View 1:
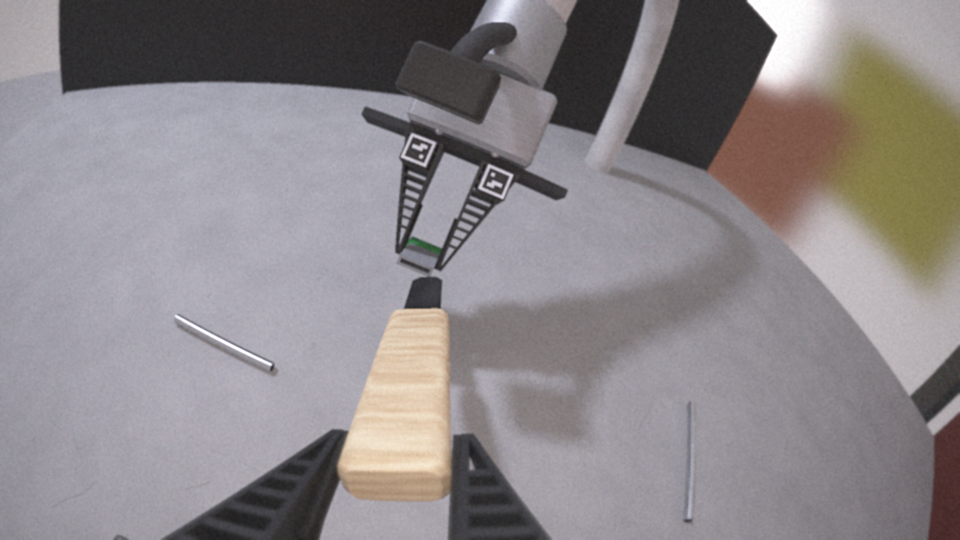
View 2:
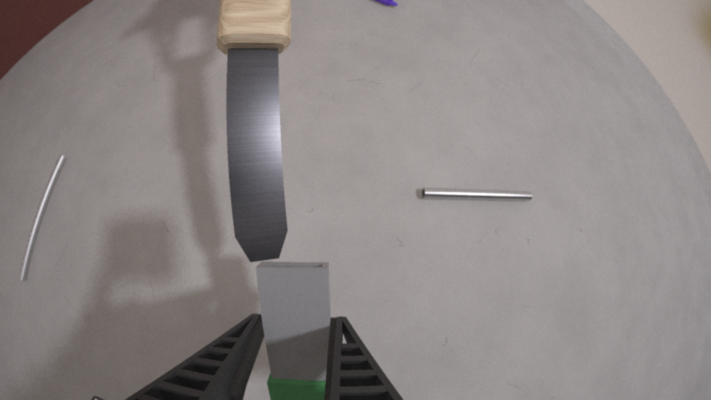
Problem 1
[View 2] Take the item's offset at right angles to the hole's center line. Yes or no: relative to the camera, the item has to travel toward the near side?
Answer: Yes
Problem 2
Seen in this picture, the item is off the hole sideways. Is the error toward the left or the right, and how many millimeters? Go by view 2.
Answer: Toward the left, 8.0 mm
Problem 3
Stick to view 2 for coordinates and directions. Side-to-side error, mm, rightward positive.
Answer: -8.0 mm
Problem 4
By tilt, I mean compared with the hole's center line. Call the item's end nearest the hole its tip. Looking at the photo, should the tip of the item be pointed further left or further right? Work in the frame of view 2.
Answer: It should be pointed further left.
